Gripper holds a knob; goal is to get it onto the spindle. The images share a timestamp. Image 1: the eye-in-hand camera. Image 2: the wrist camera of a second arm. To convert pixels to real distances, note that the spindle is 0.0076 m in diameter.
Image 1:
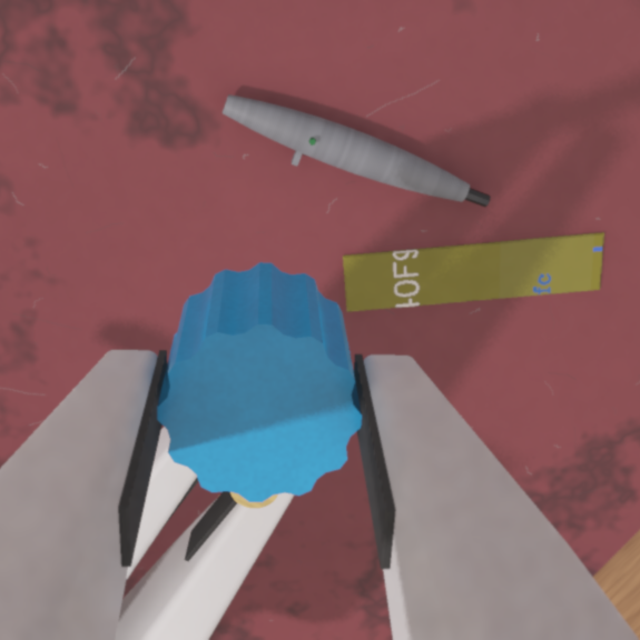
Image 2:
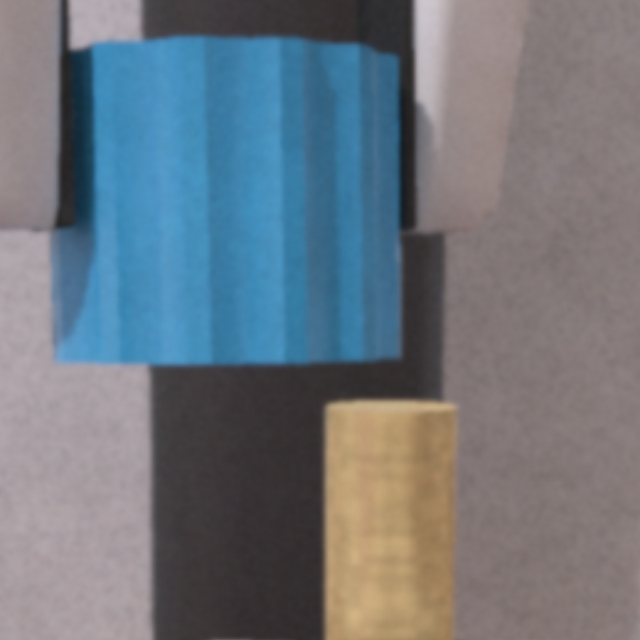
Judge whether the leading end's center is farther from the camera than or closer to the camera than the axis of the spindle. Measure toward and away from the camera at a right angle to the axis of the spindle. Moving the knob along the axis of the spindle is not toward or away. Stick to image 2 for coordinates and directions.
farther
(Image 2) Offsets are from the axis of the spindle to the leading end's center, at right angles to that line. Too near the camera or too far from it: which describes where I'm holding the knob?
Too far from it.
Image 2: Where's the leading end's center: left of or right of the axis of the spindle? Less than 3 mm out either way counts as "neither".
left
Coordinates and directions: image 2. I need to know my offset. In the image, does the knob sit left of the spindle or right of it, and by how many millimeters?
Left of it, 11 mm
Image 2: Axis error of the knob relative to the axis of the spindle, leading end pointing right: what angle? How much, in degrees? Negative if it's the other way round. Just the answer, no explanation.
1.0
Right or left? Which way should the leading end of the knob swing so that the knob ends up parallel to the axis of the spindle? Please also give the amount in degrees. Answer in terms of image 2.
left, 1.0°
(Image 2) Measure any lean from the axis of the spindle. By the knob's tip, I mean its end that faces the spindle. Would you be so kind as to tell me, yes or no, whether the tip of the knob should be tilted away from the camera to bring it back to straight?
Yes
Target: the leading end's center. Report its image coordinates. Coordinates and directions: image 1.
(261, 343)
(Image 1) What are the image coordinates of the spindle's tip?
(254, 488)
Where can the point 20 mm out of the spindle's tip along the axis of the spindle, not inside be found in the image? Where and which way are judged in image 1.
(252, 578)
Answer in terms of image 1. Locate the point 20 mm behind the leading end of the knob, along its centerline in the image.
(260, 415)
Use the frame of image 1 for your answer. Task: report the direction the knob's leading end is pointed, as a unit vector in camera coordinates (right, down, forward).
[-0.03, -0.40, 0.91]
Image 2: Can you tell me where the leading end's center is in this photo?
(227, 358)
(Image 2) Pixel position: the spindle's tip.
(391, 406)
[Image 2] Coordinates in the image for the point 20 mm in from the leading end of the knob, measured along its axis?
(221, 68)
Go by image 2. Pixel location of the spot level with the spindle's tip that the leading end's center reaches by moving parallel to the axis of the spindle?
(227, 377)
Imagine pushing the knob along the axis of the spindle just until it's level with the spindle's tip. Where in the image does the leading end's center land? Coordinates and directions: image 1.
(261, 339)
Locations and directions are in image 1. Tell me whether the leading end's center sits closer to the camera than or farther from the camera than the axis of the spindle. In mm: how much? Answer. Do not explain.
closer, 26 mm
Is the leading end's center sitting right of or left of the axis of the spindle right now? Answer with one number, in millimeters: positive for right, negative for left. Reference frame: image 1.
1
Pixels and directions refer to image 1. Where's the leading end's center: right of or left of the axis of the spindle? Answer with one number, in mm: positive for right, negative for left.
1
